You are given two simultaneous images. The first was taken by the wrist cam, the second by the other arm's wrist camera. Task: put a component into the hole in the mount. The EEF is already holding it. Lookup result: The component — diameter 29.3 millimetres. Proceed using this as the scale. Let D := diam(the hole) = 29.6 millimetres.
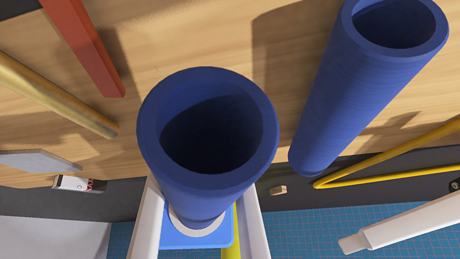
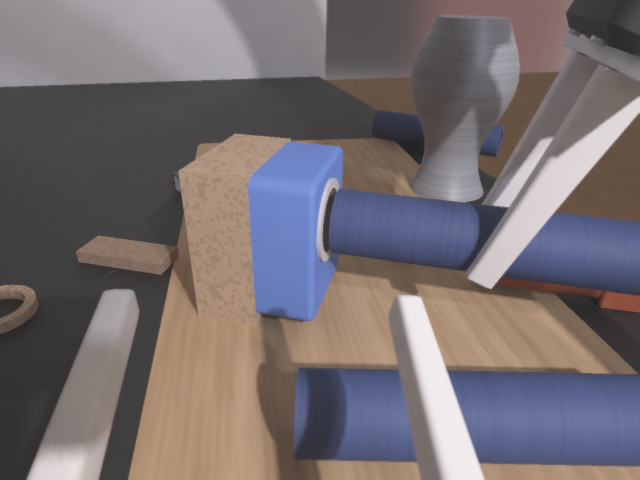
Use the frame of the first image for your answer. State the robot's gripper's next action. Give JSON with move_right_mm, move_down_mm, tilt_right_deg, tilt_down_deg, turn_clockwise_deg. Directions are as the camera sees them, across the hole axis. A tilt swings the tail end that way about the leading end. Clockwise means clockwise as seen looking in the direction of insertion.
{"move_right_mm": 0.0, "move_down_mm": -0.1, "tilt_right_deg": 0, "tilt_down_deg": 0, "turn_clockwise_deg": 0}
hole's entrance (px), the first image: x=197, y=206
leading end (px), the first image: x=197, y=205
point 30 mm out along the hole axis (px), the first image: x=198, y=198
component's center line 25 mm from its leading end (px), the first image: x=198, y=199
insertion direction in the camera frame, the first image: [-0.14, 0.42, 0.90]
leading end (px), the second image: x=336, y=220
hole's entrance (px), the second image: x=330, y=220
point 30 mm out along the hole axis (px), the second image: x=396, y=228
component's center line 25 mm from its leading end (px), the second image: x=391, y=227
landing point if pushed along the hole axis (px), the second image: x=330, y=220
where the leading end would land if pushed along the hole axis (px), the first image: x=197, y=206
